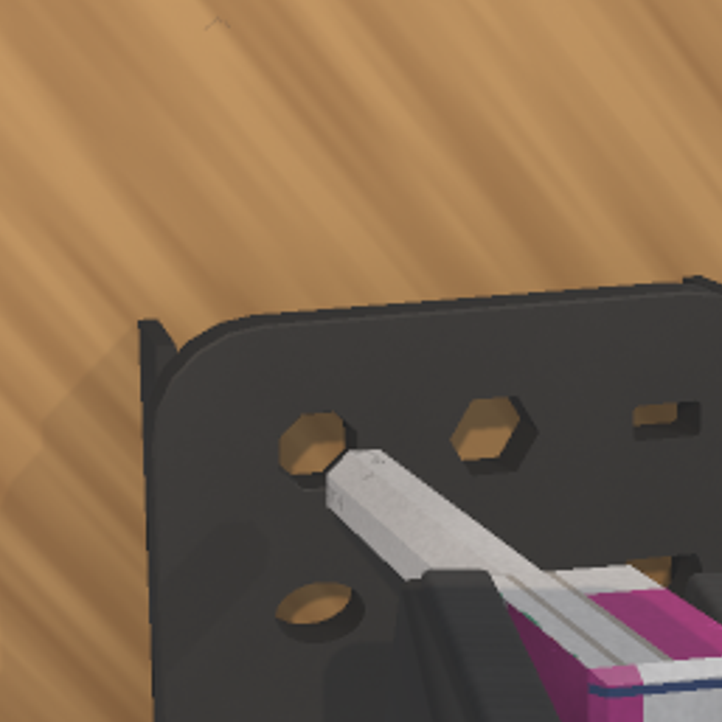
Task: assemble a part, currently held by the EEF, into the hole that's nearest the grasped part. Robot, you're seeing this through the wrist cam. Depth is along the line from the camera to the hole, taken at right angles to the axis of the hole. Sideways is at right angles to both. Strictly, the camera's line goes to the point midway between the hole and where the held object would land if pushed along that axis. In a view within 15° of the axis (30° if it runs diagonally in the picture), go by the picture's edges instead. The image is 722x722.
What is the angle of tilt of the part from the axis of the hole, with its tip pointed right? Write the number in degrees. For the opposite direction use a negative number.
-5
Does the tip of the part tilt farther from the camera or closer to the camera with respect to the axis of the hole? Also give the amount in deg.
2° farther
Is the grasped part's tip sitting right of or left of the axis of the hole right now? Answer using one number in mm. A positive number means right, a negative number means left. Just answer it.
1.4
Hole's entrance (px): (318, 451)
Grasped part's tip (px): (363, 487)
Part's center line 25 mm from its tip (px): (461, 570)
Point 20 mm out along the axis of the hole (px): (375, 518)
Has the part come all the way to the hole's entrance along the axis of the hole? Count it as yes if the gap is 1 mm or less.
No
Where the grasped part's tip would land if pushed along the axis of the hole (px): (331, 450)
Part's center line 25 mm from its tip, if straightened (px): (452, 588)
